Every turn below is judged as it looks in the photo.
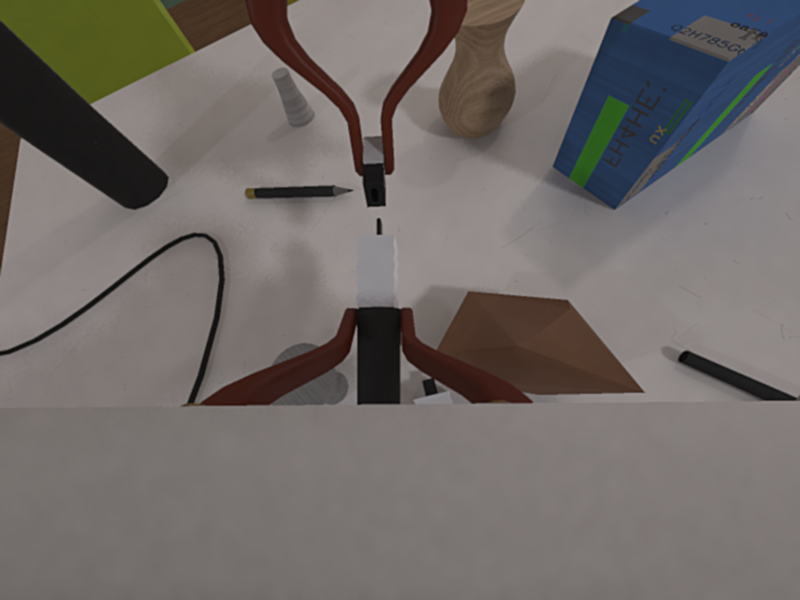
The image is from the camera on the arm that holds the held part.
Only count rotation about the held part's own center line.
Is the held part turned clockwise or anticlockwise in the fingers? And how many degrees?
Anticlockwise, 4 degrees
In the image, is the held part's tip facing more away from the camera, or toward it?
Away
